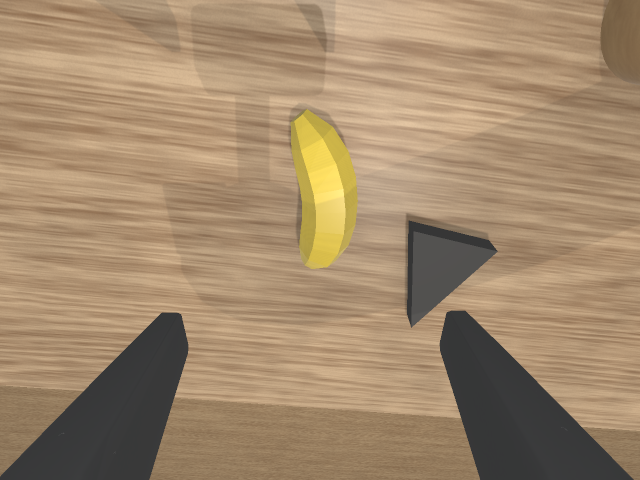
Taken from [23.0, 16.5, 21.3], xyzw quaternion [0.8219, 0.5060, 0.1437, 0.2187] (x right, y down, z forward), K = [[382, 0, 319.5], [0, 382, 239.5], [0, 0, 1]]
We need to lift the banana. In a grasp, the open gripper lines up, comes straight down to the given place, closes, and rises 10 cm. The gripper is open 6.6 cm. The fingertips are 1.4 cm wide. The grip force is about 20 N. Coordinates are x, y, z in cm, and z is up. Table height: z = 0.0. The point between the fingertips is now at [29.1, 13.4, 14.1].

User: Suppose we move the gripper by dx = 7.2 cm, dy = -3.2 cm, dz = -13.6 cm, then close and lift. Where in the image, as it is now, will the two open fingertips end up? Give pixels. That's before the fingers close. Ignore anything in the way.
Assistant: [270, 273] and [369, 273]

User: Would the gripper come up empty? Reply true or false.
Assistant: true

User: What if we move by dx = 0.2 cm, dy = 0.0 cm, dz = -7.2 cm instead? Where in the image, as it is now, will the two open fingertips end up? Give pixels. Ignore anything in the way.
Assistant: [237, 211] and [394, 210]

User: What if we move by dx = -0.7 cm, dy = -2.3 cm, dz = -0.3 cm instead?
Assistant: [102, 336] and [351, 334]
